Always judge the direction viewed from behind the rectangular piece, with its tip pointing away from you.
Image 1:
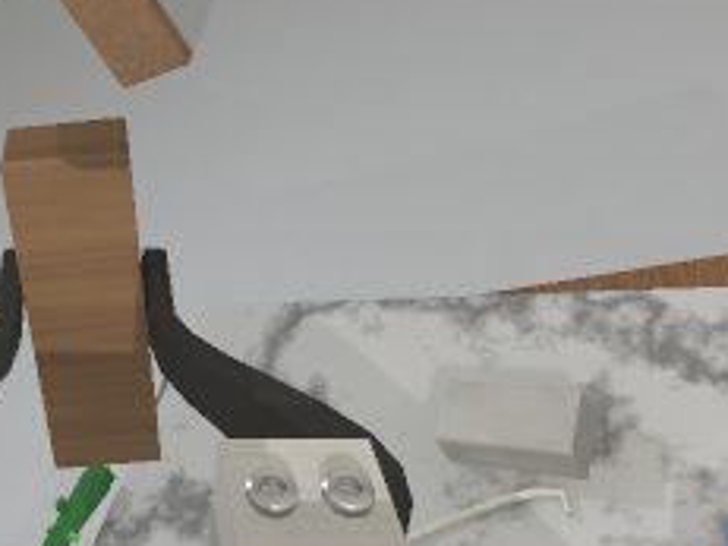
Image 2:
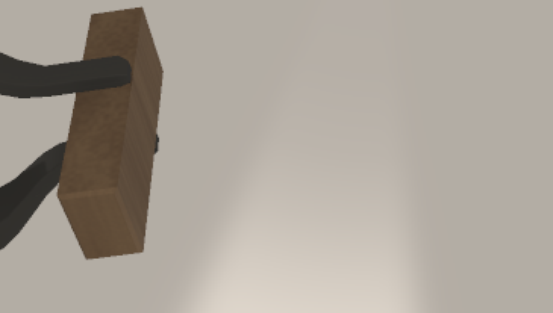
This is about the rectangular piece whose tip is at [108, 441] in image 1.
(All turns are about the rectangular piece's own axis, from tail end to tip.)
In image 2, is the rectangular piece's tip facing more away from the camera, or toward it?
Toward
